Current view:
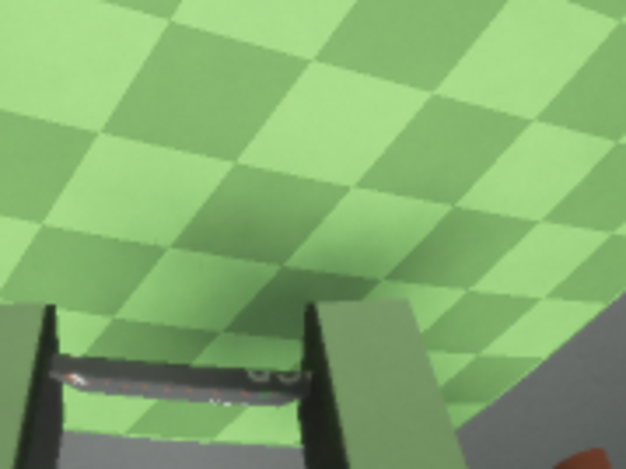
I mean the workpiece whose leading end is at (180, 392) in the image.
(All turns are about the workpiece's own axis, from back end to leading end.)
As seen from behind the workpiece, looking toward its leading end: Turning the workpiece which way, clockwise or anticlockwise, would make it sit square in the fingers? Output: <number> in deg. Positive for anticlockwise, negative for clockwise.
4.6
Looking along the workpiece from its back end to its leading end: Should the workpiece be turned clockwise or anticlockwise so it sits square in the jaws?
Anticlockwise
